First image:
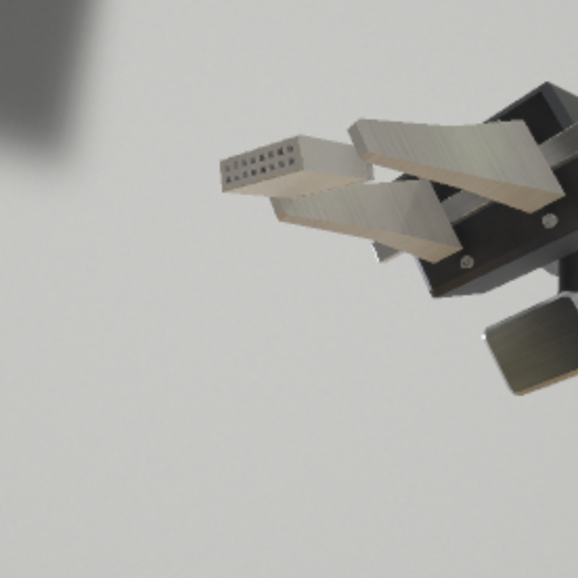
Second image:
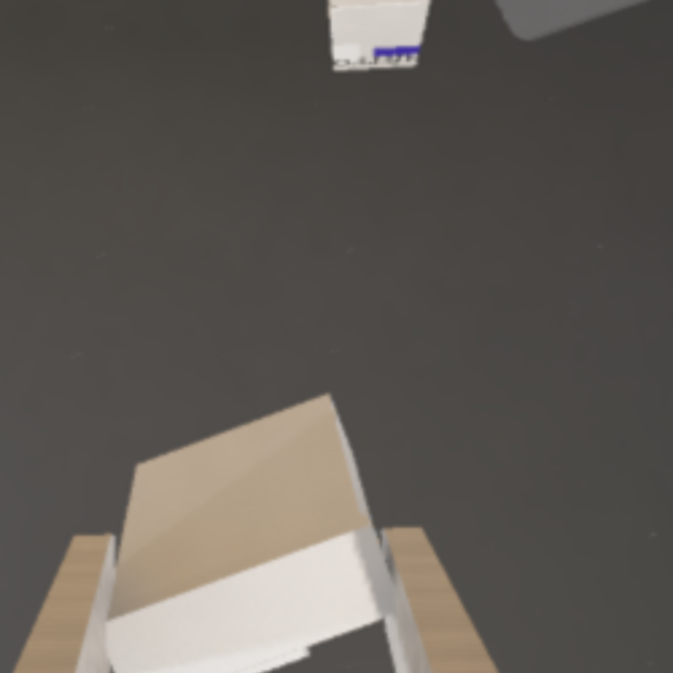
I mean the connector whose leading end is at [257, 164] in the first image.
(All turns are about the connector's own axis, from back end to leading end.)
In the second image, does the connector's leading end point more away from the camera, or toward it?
Away
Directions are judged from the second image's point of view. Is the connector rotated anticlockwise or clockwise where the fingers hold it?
Anticlockwise
